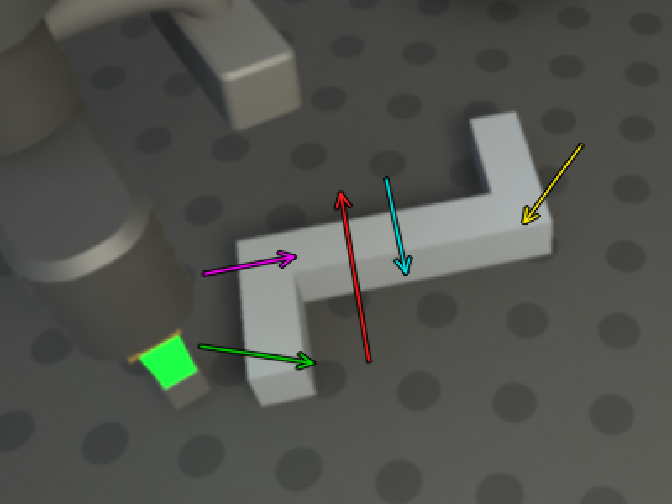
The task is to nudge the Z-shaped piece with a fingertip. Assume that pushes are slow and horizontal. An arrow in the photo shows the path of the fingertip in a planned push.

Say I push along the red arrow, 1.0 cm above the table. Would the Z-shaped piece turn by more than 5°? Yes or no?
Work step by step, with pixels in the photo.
The push goes from (368, 360) to (340, 193).
In the photo, it goes mostly up.
The center of mass is at (398, 247). Projected to the push's height, it's at (399, 251).
The push's line passes left of the center of mass.
Pushing up, left of the center of mass, turns it clockwise.
Answer: Yes
